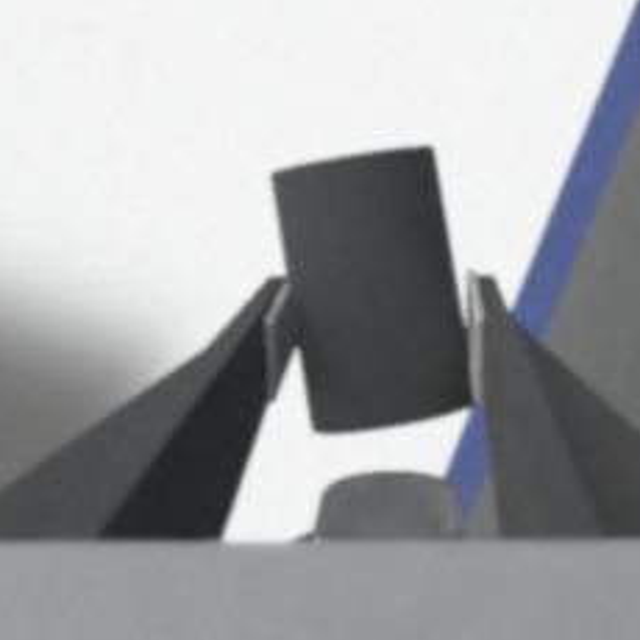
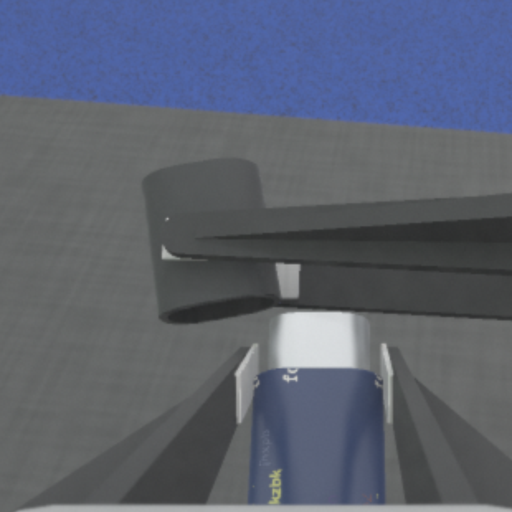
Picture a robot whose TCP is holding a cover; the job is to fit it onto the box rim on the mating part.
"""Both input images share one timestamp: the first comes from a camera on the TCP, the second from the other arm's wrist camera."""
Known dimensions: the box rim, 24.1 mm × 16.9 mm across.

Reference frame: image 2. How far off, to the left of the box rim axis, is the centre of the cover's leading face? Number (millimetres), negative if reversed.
23.9
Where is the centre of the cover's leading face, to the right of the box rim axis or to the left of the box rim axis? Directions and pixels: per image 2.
Left
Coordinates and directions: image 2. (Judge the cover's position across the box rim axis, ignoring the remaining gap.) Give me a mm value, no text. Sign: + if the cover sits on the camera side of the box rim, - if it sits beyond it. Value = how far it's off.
-2.9
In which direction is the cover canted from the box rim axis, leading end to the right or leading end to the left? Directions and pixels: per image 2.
Right
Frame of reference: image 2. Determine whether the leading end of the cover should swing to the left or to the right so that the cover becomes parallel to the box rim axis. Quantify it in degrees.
Left, 12°
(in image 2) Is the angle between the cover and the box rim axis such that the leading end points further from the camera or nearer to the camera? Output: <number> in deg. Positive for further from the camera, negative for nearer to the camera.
8
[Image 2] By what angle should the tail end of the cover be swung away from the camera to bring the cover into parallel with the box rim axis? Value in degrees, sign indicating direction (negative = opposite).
8
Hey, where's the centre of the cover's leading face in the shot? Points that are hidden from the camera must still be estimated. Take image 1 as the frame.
(396, 411)
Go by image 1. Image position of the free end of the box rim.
(389, 509)
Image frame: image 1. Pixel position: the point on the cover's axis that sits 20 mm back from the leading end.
(372, 266)
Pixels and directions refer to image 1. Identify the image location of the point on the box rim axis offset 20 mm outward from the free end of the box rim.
(387, 342)
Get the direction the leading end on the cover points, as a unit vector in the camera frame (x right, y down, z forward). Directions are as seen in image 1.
[0.17, 0.98, -0.06]
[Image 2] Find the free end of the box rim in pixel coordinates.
(319, 324)
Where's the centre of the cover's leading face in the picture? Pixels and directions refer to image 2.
(221, 310)
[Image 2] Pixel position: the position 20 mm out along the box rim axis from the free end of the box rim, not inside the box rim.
(320, 249)
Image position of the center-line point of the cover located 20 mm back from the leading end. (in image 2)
(209, 233)
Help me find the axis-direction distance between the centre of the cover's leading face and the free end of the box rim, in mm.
3.6 mm
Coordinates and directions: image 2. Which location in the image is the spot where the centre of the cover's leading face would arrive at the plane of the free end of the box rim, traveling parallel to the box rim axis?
(220, 324)
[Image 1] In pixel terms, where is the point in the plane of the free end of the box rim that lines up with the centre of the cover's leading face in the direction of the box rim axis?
(396, 437)
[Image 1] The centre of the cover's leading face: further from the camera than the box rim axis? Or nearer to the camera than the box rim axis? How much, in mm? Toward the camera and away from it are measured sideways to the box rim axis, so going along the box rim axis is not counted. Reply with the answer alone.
Further, 24.0 mm
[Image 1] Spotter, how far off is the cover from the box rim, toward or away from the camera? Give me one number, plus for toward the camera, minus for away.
-24.0 mm
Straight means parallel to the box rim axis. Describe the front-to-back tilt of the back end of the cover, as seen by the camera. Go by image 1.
Leaning away from the camera
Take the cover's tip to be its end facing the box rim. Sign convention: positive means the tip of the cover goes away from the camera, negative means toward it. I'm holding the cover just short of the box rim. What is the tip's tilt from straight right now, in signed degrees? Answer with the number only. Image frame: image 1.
-11
